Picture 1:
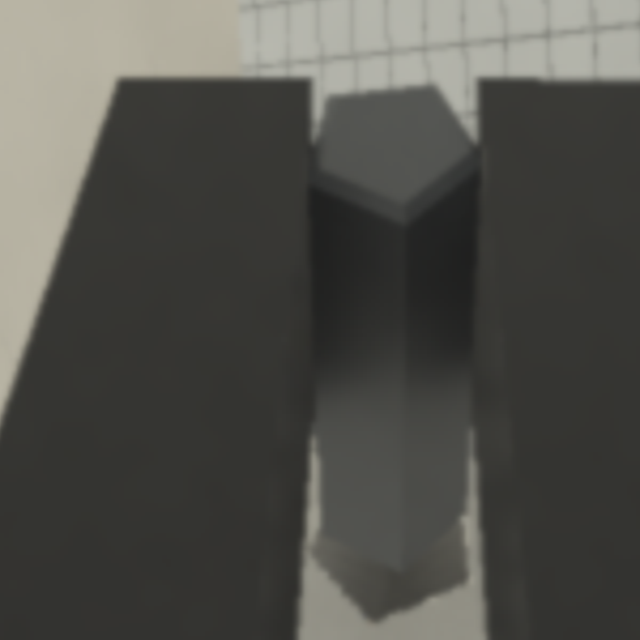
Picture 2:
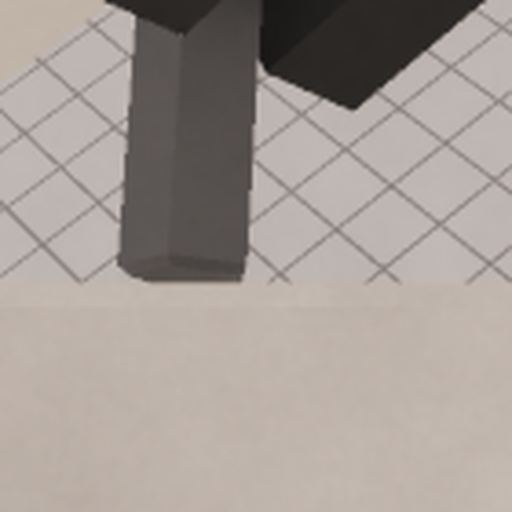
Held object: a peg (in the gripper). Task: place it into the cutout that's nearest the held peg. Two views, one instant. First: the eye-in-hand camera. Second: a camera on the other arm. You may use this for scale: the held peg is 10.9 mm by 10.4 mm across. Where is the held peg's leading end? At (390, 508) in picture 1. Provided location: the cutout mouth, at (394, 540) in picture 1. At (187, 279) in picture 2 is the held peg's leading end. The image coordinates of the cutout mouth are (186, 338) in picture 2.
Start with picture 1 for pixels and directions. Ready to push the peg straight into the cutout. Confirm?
Not yet. Swing the peg's back end 7 degrees left, pivoting on its tip. Turn it 23 degrees clockwise, as seen from its back end. Then guide it straight in.
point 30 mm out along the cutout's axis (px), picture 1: (344, 329)
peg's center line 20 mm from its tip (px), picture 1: (391, 359)
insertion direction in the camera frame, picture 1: [0.09, 0.66, 0.75]
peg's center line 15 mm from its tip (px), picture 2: (198, 103)
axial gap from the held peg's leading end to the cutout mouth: 4.9 mm
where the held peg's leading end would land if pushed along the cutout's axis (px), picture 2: (186, 339)
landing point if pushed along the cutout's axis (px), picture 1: (397, 538)
